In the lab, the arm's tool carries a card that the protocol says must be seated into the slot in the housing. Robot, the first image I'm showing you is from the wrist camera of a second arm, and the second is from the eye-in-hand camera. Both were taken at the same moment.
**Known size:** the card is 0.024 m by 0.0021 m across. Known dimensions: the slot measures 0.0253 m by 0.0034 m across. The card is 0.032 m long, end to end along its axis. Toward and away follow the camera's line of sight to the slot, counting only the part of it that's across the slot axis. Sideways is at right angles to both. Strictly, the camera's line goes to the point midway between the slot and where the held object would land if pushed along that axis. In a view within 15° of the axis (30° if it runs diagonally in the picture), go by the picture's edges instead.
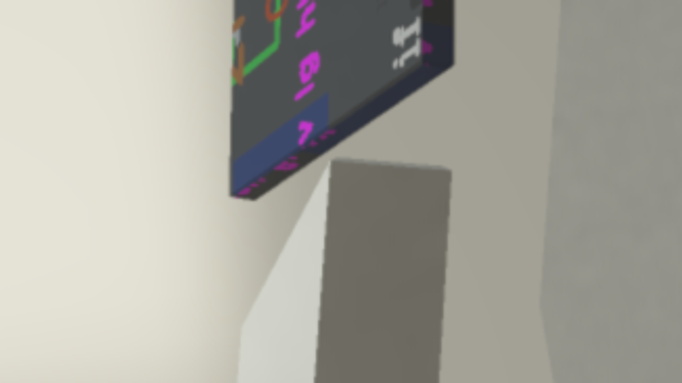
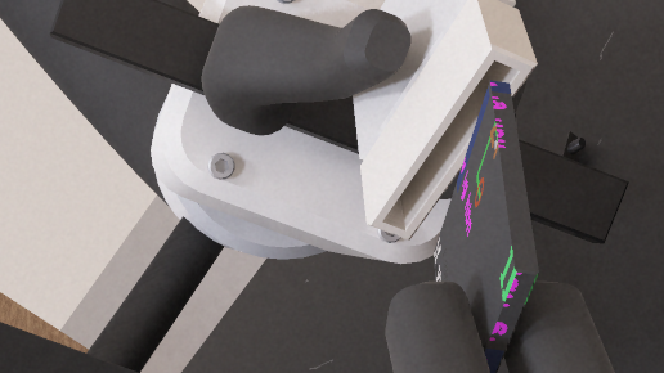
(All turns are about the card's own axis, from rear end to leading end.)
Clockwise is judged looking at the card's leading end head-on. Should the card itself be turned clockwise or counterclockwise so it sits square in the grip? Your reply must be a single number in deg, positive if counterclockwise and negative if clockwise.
-5
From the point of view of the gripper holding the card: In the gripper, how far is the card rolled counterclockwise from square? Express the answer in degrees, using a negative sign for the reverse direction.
-5
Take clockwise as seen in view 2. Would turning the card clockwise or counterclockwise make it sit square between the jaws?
Counterclockwise
